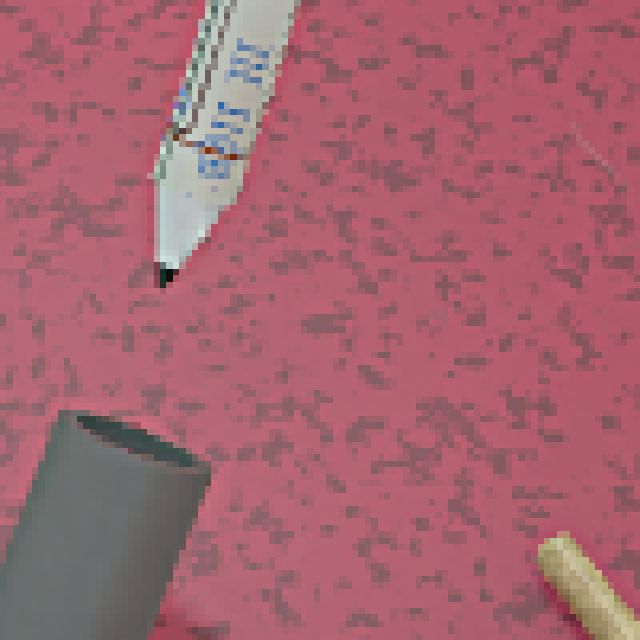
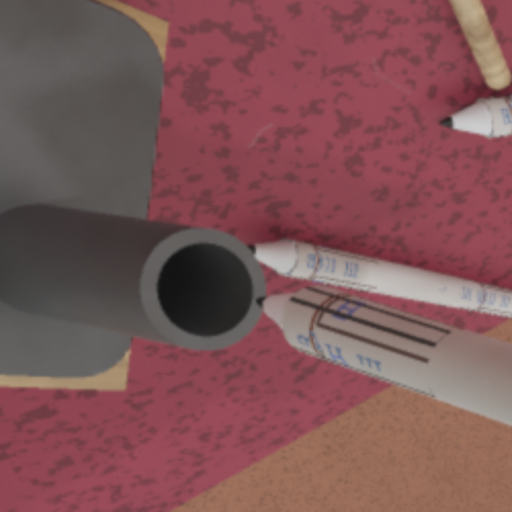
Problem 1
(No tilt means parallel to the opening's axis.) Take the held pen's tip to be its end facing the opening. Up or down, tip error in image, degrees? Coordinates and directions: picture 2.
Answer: Up 6°

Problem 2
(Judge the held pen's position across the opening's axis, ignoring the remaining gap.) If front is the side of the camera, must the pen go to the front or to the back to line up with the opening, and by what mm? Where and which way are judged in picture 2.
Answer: To the back, 5 mm.
